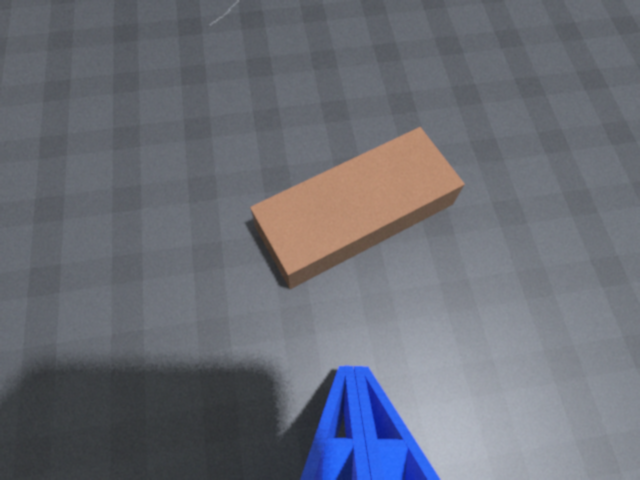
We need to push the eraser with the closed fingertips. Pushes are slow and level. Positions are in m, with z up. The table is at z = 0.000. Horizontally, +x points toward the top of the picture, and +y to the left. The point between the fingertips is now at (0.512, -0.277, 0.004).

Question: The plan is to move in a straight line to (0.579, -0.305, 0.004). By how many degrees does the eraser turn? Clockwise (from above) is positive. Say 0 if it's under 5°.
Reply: -24

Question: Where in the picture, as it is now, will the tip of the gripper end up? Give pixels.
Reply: (439, 157)

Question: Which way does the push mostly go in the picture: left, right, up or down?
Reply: up
